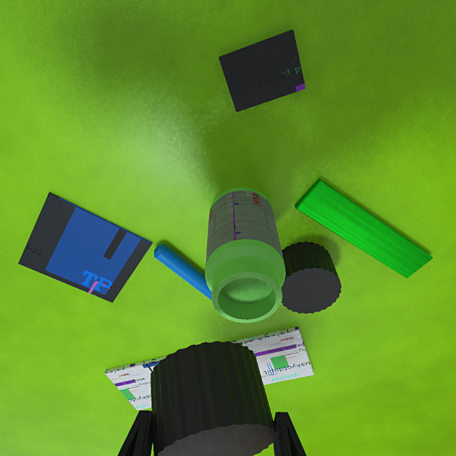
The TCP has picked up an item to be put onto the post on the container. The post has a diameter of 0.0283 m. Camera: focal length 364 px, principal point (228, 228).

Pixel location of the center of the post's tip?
(246, 299)
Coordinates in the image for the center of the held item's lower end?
(204, 370)
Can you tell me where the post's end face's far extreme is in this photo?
(246, 322)
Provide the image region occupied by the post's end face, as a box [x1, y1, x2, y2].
[213, 273, 280, 322]
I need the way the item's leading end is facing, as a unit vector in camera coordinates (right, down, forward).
[-0.20, -0.66, 0.72]
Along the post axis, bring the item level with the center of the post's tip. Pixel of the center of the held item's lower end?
(208, 297)
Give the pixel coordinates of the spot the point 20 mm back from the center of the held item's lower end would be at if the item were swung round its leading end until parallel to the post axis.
(201, 434)
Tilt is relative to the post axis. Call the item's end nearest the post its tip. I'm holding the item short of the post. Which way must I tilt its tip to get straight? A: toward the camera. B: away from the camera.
B
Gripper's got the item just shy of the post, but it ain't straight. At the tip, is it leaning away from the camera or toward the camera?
Toward
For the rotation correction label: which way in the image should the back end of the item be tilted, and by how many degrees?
Left, 11°
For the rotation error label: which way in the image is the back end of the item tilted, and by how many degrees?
Right, 11°
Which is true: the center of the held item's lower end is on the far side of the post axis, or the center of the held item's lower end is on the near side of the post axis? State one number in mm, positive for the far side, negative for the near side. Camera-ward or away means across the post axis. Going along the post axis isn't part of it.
-1.4
